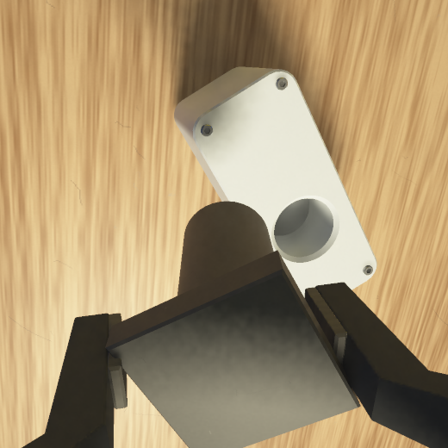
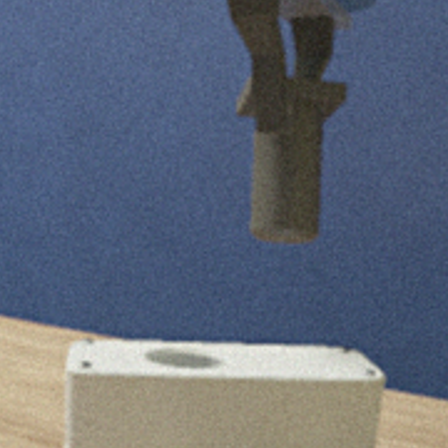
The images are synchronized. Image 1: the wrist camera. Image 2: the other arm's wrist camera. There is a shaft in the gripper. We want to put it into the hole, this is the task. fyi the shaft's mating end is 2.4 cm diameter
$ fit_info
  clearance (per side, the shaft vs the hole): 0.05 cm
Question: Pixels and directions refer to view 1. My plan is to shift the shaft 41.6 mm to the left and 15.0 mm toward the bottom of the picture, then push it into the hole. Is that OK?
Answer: No. That move goes the wrong way. Tilt the shaft's back end 12° to the right and 5° toward the top of the picture, pivoting on its tip. Shift the shaft 41.6 mm to the right and 15.0 mm toward the bottom of the picture. Then push it straight in.

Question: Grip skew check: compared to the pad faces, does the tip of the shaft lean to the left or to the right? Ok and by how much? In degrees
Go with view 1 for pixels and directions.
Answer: right, 11°

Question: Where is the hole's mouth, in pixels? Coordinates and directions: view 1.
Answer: (305, 230)

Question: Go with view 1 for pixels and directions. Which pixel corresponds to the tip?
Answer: (225, 236)

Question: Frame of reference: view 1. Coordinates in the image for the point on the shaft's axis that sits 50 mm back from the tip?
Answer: (235, 366)

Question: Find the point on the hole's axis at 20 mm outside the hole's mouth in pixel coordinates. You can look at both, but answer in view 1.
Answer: (329, 251)

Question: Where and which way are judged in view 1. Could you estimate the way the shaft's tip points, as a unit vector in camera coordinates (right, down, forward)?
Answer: [0.03, -0.43, 0.90]

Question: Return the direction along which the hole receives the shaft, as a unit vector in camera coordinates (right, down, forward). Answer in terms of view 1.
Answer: [-0.18, -0.34, 0.92]

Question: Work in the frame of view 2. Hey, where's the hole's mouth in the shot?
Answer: (188, 357)

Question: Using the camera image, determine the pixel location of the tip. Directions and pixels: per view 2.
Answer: (284, 239)

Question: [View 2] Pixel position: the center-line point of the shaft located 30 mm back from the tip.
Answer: (287, 154)

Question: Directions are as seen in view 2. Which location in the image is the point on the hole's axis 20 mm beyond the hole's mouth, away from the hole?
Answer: (191, 294)

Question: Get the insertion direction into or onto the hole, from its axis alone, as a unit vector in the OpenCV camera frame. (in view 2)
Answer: [-0.04, 0.98, 0.21]

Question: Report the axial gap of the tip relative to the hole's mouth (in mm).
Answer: 35.6 mm

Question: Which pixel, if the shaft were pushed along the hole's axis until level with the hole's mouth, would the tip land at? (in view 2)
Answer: (277, 340)

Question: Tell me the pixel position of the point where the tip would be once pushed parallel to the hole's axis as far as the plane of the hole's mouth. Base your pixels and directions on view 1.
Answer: (201, 199)
